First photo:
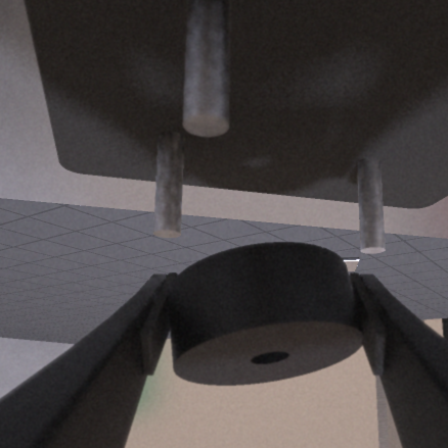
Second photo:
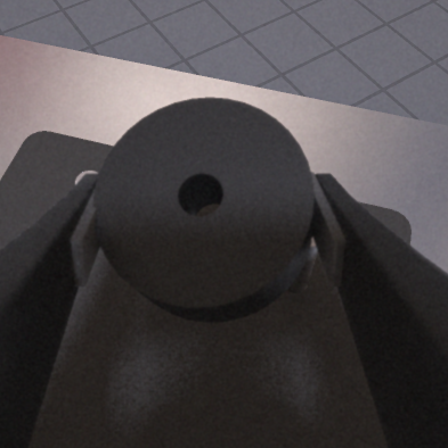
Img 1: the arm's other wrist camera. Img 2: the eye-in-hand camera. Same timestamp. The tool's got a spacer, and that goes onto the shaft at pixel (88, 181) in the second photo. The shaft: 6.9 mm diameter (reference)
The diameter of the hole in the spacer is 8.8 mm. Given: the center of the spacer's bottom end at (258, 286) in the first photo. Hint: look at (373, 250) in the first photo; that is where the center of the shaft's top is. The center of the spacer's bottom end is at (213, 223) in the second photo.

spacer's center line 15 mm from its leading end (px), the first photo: (268, 346)
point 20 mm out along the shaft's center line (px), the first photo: (376, 320)
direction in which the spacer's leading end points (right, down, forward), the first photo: [-0.15, -0.89, 0.44]
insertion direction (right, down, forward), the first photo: [0.00, -0.97, 0.23]
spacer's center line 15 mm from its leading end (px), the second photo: (202, 199)
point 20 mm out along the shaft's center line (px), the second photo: (74, 131)
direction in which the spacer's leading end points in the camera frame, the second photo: [0.15, 0.39, 0.91]
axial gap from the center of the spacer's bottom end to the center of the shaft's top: 15 mm
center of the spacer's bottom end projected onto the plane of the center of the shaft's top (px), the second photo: (213, 255)
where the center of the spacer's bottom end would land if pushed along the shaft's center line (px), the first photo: (258, 227)
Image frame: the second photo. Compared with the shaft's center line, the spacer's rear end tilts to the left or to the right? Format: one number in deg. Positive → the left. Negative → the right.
11
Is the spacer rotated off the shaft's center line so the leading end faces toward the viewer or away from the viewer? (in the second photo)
away
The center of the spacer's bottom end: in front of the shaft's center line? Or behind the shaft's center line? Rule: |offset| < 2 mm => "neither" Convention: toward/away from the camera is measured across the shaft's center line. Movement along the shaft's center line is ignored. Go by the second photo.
in front
